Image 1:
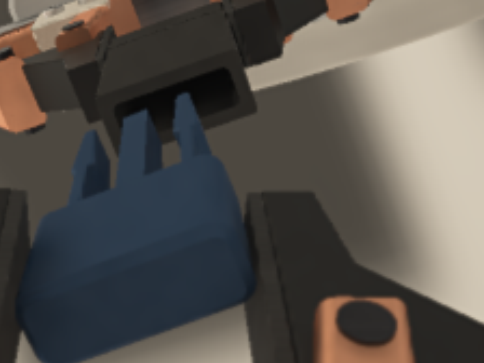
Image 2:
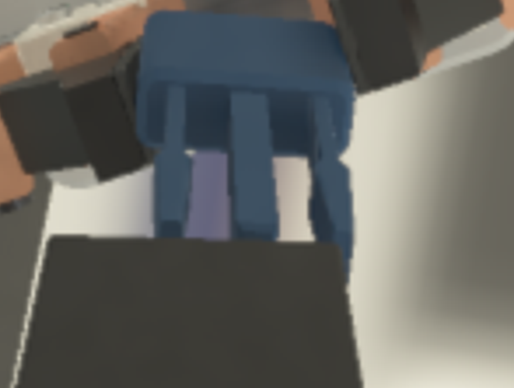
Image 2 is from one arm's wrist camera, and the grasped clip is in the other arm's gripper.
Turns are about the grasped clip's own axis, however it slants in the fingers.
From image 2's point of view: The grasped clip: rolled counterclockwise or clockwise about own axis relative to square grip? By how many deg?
Clockwise, 24°
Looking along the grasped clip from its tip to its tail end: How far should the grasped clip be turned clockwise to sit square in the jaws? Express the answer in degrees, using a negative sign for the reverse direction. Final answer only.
-24
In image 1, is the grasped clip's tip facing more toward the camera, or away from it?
Away
